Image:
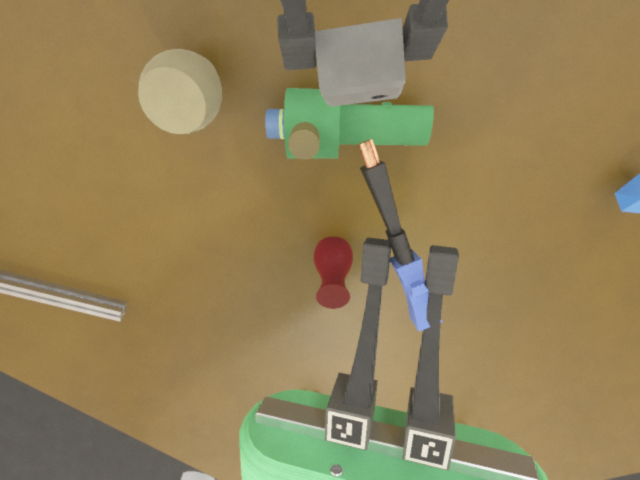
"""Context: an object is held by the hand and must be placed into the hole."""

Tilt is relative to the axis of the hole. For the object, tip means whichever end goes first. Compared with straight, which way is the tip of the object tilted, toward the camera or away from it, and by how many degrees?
Toward the camera, 14°
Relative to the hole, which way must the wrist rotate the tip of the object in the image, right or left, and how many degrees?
Right, 14 degrees
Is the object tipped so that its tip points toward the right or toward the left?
Its tip points toward the left.
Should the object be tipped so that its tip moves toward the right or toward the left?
Its tip should move toward the right.
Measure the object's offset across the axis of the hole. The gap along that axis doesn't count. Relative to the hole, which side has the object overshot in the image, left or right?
Left
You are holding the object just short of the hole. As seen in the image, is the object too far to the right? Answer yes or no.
No
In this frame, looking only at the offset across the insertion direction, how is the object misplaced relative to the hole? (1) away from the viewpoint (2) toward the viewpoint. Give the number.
1
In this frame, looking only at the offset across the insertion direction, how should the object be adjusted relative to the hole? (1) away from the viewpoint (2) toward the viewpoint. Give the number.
2
